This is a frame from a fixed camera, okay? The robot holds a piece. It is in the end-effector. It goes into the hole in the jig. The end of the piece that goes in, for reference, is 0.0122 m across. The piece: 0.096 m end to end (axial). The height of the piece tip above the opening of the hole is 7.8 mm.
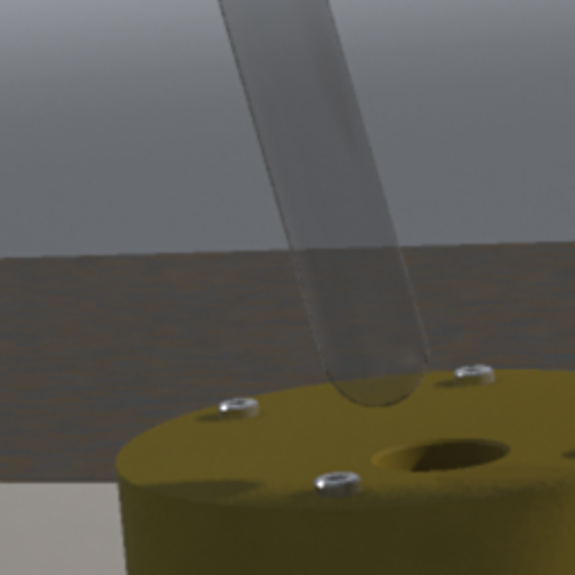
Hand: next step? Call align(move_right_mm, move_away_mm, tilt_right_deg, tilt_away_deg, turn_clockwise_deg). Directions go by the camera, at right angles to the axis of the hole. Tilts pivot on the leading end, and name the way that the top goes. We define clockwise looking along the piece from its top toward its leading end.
align(5.4, 6.1, 11, -3, 0)
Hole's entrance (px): [440, 454]
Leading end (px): [389, 404]
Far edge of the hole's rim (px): [439, 439]
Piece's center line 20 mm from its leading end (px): [341, 238]
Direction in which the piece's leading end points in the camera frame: [0.28, 0.96, 0.03]
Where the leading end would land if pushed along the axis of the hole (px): [395, 470]
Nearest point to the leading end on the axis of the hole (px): [435, 389]
